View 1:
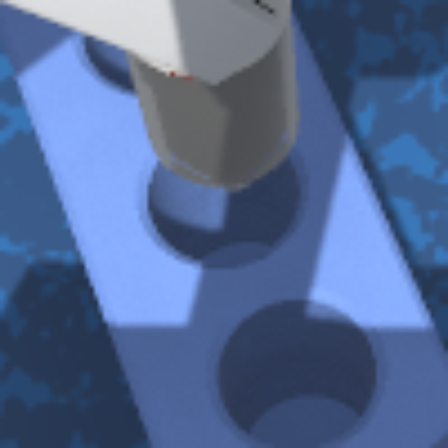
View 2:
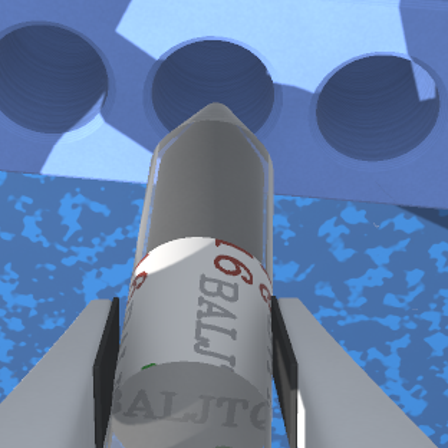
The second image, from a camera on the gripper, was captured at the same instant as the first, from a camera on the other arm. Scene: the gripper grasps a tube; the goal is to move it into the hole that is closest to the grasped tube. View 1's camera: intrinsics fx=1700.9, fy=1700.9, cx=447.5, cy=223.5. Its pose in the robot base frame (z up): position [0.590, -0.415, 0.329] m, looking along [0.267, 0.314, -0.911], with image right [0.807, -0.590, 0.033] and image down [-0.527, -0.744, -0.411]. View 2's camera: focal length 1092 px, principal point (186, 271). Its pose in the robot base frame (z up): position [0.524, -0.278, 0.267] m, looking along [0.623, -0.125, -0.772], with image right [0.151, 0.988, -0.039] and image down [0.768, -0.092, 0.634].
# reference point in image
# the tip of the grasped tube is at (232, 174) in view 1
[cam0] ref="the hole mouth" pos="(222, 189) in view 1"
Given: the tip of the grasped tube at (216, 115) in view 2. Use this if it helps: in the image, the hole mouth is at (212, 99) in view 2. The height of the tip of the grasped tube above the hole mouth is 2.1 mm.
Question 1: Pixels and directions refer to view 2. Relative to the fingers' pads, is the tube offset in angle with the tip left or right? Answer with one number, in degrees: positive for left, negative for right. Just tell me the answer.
-4
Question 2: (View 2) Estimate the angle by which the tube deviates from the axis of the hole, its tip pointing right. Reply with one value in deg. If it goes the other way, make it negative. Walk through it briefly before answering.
Tip at (216, 115)
50 mm back along its center line: (203, 266)
If it were straight, that would be at (211, 267)
The difference has a component of 7.9 px left
At about 5.81 px/mm, that's 7.9 / 5.81 = 1.4 mm
Its back end leans asin(1.4 / 50) = 2° that way, so its tip points right
So: 2
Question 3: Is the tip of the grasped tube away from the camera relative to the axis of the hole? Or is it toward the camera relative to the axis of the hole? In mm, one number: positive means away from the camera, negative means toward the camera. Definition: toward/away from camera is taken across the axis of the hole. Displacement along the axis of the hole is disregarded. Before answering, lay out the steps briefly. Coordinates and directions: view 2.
View 2: tip at (216, 115), hole at (212, 99)
View 1: tip at (232, 174), hole at (222, 189)
Let g be the gap along the axis, d the offset away from view 2's camera, and s the offset to the right in view 2
s ≈ 0.9 mm
In view 2 it looks 3.1 mm out along the axis: 0.51 g + 0.86 d = 3.1
In view 1 it looks 2.1 mm across the axis (right is positive): 0.97 d - 0.23 s = 2.1
Solving: g = 2.1 mm, d = 2.4 mm
So: 2.4
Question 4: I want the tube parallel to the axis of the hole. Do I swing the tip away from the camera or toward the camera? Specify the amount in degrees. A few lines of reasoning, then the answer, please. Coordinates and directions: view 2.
Tip at (216, 115)
50 mm back along its center line: (203, 266)
If it were straight, that would be at (211, 267)
The difference has a component of 0.0 px toward the camera
At about 4.5 px/mm, that's 0.0 / 4.5 = 0.0 mm
Its back end leans asin(0.0 / 50) = 0° that way
So: 0°
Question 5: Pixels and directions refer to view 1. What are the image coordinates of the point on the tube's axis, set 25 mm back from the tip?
(220, 107)
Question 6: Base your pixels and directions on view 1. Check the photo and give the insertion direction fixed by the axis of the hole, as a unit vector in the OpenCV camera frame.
[-0.03, 0.41, 0.91]
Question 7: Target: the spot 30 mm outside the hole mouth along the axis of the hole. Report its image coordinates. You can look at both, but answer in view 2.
(209, 182)
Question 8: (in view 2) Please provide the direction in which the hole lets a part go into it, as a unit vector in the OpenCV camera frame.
[0.04, -0.63, 0.77]
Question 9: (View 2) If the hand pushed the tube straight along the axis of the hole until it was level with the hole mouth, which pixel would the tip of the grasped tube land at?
(216, 109)
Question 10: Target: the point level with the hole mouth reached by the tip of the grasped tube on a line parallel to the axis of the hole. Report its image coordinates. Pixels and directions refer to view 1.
(233, 179)
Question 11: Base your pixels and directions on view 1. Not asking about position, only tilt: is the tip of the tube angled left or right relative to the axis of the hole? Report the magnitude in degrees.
0°
